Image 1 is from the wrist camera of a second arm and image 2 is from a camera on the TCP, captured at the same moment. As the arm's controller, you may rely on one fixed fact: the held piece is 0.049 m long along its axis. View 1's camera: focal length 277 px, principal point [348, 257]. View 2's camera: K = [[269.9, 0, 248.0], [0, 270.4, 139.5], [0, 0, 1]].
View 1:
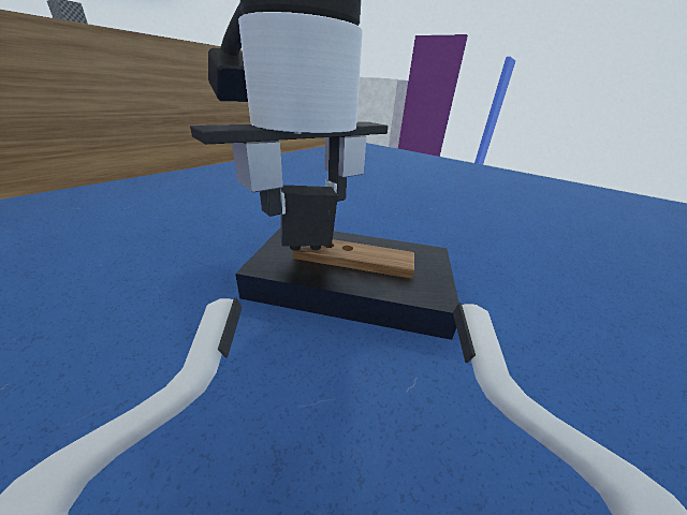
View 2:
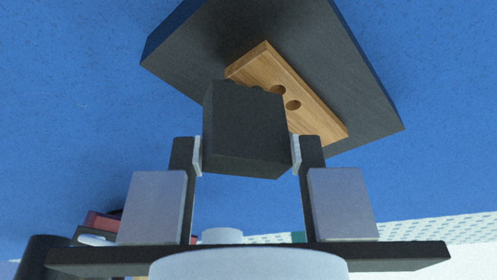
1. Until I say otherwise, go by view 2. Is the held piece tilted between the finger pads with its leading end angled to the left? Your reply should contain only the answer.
Yes
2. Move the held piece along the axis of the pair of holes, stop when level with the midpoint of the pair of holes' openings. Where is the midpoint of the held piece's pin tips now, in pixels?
[241, 85]
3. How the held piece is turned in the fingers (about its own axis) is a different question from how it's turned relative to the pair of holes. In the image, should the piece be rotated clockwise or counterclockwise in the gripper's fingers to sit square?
counterclockwise
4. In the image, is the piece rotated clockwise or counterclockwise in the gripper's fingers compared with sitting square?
clockwise
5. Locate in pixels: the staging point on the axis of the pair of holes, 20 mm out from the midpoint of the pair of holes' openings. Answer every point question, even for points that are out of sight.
[289, 126]
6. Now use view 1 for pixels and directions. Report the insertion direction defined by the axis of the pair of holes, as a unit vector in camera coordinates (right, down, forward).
[-0.07, 0.85, 0.52]
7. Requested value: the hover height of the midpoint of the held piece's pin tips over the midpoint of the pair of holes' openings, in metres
0.0010 m
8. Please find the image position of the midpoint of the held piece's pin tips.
[305, 248]
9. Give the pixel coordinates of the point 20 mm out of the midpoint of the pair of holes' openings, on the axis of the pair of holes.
[339, 224]
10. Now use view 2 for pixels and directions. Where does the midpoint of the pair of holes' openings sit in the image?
[285, 98]
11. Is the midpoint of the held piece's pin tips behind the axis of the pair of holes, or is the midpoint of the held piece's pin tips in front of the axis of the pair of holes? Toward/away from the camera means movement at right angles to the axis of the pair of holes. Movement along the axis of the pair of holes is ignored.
In front
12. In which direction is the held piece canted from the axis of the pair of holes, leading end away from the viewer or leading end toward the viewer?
Toward
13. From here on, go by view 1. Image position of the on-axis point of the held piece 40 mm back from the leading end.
[308, 201]
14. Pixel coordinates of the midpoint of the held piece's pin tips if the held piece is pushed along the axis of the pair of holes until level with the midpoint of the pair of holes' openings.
[305, 249]
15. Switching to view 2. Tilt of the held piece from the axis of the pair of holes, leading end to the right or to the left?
Left
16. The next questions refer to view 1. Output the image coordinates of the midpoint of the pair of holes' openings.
[338, 246]
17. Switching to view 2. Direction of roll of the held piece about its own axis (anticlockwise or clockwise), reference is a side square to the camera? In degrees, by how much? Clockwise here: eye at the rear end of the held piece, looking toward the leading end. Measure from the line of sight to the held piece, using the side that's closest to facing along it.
Clockwise, 25 degrees
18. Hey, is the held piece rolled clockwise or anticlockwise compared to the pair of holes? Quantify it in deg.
Anticlockwise, 27 degrees
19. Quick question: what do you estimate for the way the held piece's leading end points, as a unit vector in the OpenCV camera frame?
[-0.07, -0.86, 0.51]
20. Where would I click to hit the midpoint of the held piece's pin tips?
[241, 87]
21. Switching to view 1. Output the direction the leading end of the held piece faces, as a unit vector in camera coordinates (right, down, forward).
[-0.14, 0.84, 0.53]
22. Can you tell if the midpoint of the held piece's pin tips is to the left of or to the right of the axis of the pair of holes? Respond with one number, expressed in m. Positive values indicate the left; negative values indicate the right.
0.0266
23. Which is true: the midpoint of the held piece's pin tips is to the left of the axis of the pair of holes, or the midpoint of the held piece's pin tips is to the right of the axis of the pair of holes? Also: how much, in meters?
Left, 0.0266 m
